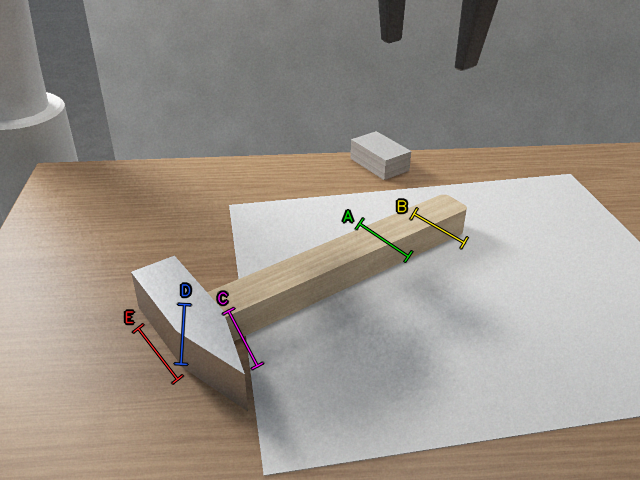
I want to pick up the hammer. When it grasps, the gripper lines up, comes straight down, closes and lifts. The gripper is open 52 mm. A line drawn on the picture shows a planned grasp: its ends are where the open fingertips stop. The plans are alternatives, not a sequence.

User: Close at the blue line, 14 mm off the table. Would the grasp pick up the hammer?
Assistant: No.

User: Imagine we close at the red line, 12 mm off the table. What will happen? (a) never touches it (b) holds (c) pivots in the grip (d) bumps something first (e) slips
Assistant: a

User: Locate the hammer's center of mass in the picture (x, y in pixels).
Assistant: (207, 313)
